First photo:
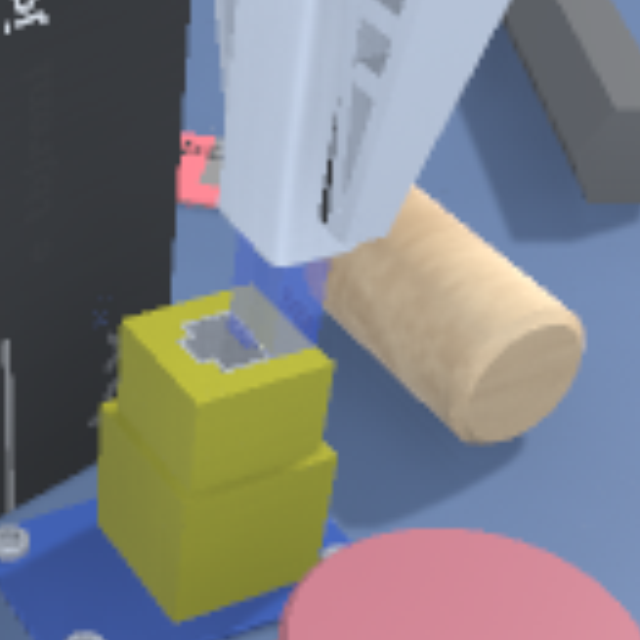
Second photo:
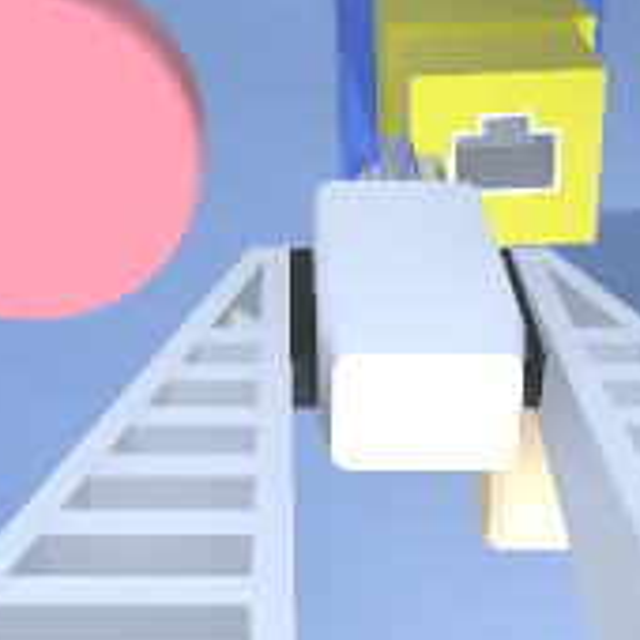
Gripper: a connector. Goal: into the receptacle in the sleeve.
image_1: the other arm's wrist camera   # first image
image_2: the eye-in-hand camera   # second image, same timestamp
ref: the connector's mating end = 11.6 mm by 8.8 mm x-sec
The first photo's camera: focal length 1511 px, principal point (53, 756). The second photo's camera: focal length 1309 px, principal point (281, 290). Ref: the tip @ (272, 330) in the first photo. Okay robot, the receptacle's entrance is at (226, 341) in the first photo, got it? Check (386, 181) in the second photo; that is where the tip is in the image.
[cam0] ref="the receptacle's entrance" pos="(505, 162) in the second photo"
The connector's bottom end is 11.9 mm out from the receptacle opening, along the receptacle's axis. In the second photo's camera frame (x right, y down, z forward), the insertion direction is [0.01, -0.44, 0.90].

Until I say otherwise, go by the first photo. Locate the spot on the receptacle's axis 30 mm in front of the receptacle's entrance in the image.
(246, 146)
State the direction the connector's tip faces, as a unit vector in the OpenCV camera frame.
[0.00, 0.65, 0.76]
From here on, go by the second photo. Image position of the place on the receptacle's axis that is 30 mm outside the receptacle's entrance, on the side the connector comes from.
(548, 266)
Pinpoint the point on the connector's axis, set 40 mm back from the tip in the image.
(415, 352)
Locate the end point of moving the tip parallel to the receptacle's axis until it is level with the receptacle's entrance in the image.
(380, 145)
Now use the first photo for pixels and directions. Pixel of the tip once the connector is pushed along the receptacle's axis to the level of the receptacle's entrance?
(263, 403)
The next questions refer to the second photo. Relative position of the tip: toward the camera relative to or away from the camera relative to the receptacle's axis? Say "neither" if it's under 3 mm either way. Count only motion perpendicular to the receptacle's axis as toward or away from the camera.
Toward
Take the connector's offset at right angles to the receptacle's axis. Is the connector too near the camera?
Yes
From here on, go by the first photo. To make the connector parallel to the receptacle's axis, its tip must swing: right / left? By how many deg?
0 degrees
